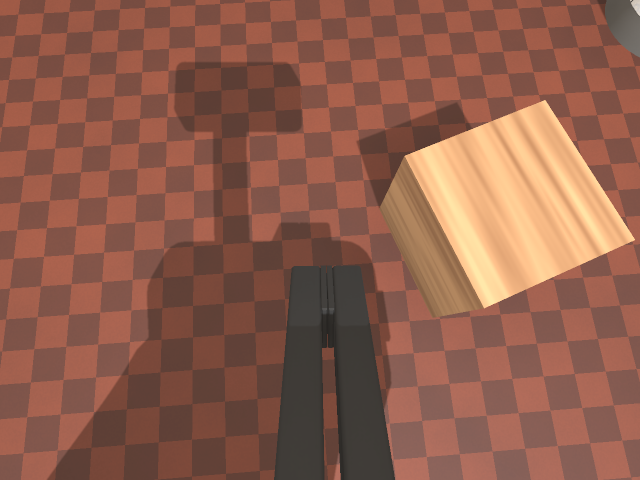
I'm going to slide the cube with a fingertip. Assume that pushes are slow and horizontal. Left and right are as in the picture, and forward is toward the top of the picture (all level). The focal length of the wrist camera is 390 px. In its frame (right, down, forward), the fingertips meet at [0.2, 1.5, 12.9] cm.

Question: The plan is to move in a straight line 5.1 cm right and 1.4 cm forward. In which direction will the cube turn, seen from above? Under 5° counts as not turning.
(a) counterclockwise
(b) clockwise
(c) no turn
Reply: a

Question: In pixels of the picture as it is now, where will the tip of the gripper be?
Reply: [475, 242]

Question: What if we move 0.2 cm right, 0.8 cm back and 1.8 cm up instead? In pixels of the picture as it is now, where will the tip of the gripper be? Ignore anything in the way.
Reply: [335, 302]

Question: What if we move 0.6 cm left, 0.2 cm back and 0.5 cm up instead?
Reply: [306, 289]

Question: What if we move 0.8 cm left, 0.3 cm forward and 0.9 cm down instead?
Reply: [303, 278]

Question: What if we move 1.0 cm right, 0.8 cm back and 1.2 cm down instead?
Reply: [354, 309]
